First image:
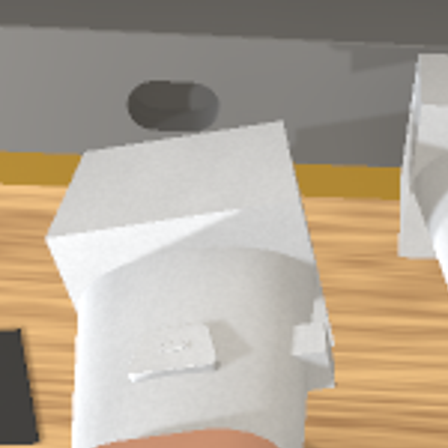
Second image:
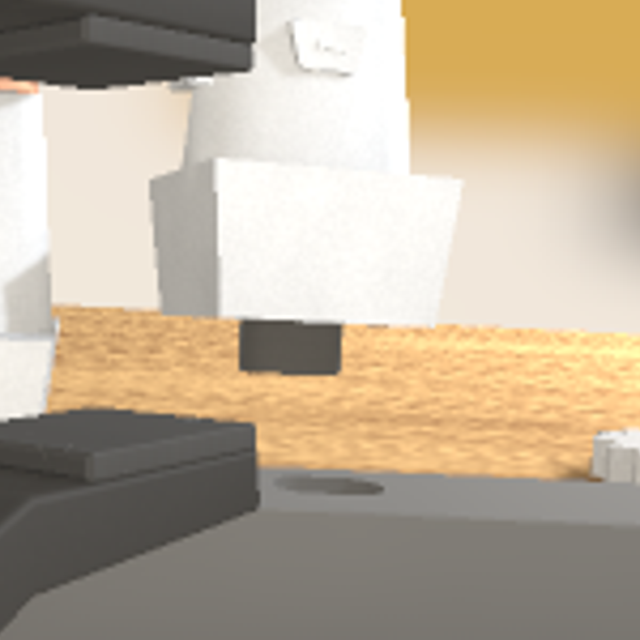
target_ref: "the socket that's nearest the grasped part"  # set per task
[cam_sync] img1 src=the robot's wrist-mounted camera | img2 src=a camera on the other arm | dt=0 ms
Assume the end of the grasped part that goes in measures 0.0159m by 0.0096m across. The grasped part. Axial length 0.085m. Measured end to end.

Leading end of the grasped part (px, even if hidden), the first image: (204, 168)
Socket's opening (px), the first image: (173, 106)
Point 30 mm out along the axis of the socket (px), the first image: (162, 203)
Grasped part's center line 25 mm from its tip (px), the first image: (197, 273)
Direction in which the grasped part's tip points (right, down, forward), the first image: [-0.03, -0.58, 0.82]
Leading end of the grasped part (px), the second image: (289, 373)
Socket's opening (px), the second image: (327, 485)
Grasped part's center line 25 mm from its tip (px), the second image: (296, 208)
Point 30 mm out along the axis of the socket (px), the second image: (338, 286)
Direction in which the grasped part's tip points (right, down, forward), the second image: [-0.05, 1.00, -0.05]
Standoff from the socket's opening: 16.3 mm
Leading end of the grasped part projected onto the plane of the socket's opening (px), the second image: (283, 480)
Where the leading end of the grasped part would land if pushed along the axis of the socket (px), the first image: (207, 118)
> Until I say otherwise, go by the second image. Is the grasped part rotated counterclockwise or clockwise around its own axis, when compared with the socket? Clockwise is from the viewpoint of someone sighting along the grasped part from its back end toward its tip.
Counterclockwise
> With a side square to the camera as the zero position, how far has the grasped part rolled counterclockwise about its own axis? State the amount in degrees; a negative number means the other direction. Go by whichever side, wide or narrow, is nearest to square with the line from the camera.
23.0
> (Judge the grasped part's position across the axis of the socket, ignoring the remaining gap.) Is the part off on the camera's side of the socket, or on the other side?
the other side
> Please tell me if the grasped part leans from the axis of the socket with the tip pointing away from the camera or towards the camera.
Towards
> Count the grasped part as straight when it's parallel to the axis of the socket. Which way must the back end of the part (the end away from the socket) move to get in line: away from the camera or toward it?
Toward it
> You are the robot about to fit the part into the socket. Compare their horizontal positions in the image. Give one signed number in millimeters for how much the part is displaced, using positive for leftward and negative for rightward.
+6.6 mm
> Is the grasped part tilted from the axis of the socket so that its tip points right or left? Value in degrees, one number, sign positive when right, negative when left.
0.9
